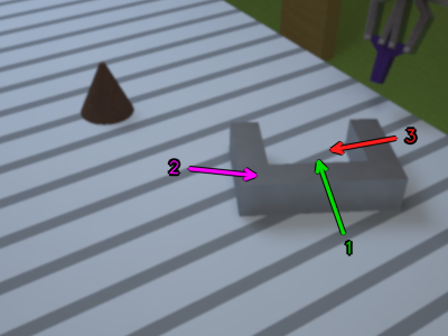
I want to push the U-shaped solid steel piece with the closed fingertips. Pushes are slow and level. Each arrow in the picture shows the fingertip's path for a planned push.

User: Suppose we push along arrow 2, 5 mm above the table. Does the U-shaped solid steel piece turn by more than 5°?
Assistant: No.
